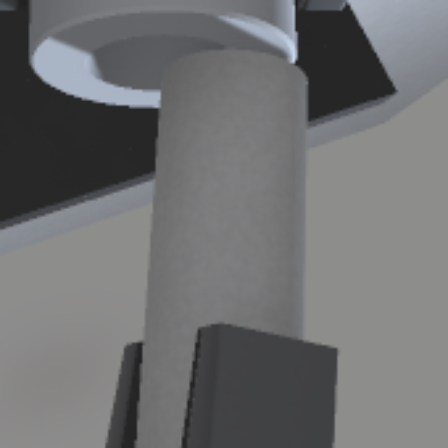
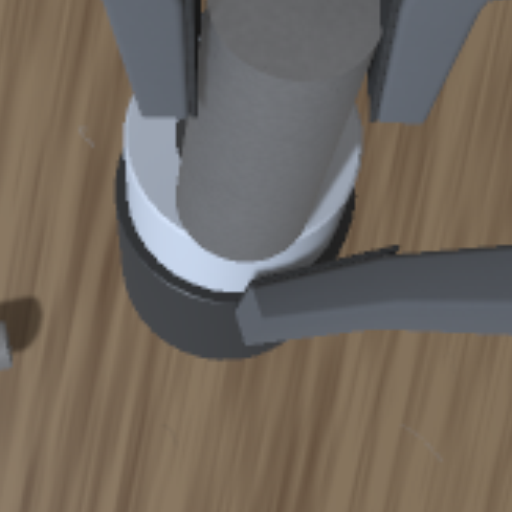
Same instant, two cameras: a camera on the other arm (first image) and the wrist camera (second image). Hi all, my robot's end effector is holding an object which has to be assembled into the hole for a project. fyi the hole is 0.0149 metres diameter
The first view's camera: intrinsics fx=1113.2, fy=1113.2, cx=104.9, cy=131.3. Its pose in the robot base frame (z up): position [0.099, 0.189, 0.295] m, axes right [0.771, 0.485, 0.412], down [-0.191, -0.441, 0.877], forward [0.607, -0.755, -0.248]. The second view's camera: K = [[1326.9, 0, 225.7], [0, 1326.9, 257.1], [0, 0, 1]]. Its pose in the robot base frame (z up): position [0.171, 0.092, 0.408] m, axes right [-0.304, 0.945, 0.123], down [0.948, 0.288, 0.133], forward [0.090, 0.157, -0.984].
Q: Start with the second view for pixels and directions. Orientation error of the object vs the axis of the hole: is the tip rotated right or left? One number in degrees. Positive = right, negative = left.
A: -2

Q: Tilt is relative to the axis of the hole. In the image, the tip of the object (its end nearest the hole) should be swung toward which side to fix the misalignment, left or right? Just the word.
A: right

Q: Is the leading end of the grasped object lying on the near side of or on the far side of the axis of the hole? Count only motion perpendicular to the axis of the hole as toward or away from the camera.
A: Near side

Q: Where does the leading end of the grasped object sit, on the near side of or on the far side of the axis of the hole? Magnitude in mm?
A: Near side, 7.6 mm

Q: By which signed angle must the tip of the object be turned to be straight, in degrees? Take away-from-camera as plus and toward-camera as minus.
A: +6°

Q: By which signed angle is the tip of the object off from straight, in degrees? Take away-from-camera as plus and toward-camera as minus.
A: -6°
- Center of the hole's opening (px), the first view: (161, 64)
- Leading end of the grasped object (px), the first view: (234, 82)
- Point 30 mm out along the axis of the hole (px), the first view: (164, 378)
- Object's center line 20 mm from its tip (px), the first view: (225, 277)
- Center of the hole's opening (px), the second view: (244, 135)
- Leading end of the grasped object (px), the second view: (243, 199)
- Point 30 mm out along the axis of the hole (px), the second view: (264, 5)
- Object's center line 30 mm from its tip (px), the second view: (283, 51)
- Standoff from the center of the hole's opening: 0.9 mm
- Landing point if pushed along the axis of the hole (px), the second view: (242, 202)
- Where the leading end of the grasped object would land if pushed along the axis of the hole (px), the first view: (233, 73)

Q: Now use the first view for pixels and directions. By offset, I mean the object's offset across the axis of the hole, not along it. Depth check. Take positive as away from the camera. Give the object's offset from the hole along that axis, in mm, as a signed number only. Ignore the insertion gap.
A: +2.9

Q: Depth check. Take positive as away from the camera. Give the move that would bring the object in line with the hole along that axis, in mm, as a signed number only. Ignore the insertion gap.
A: -2.9
